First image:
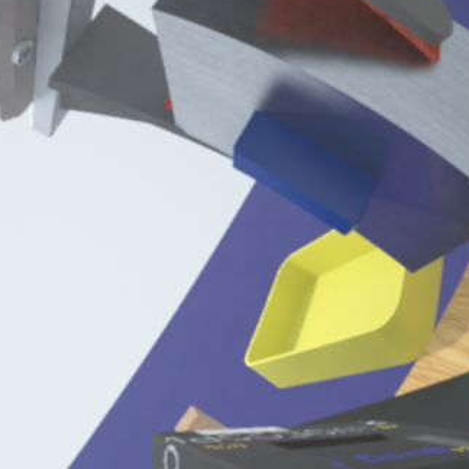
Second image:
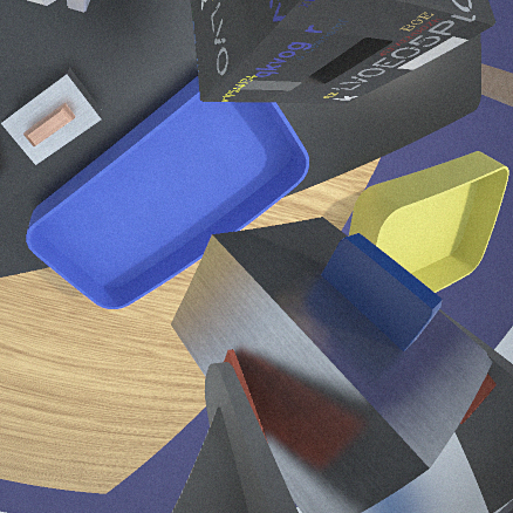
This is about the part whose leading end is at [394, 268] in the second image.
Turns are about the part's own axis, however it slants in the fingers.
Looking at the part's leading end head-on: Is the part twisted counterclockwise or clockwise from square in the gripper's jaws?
Counterclockwise
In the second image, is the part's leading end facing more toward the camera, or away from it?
Toward
